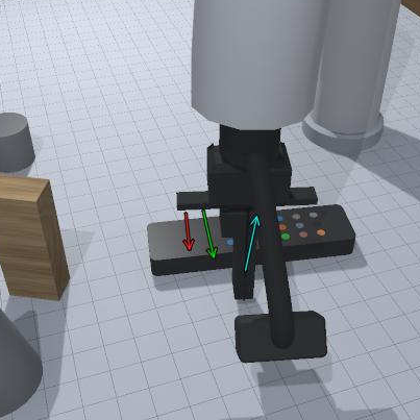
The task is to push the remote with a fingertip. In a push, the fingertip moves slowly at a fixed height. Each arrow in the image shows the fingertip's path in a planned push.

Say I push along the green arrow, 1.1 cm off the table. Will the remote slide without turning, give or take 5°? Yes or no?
No
